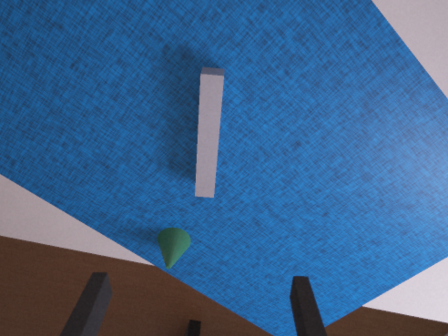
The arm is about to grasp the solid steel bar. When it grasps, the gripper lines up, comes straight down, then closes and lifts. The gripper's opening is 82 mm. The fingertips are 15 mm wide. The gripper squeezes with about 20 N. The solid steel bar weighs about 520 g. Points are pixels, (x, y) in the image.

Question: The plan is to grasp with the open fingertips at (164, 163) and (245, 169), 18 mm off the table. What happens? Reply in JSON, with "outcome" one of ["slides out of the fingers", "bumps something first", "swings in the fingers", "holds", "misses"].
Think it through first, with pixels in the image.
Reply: Way in: clear.
The fingers overlap it by 9 mm from their tips.
Width at the pads: 20 mm
Once gripped, the pads press on it head-on.
Weight: about 520 g
Center of mass: (208, 136), 31 mm horizontally from the middle of where it's gripped
The pads can hold that.
Answer: {"outcome": "holds"}
